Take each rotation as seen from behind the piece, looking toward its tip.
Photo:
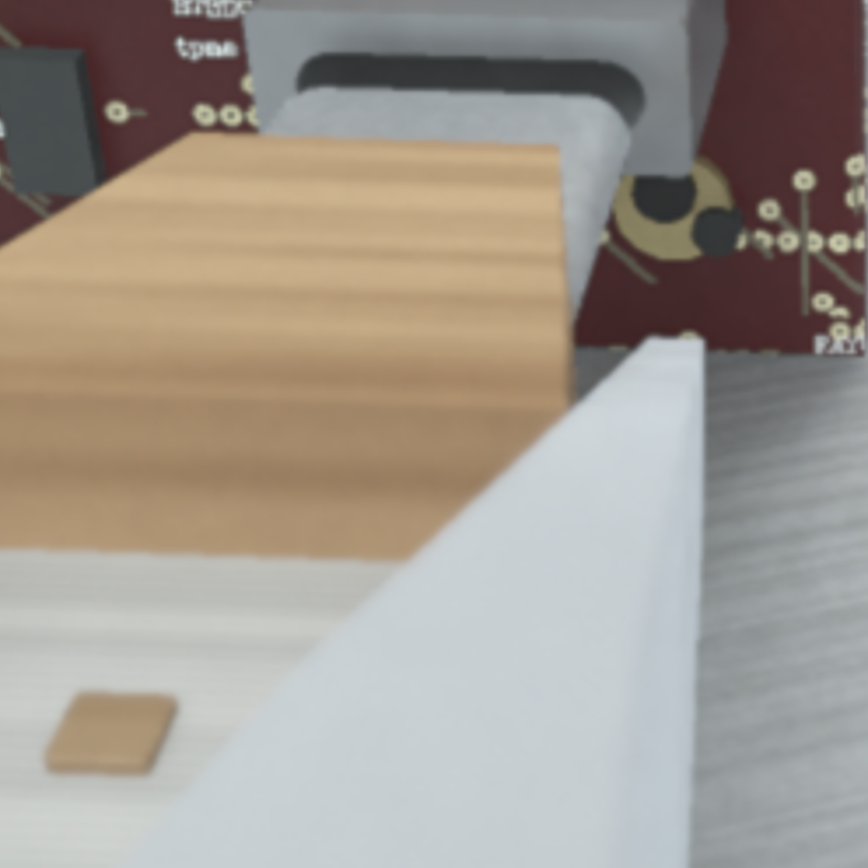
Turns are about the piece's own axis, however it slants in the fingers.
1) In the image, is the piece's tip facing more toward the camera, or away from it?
away
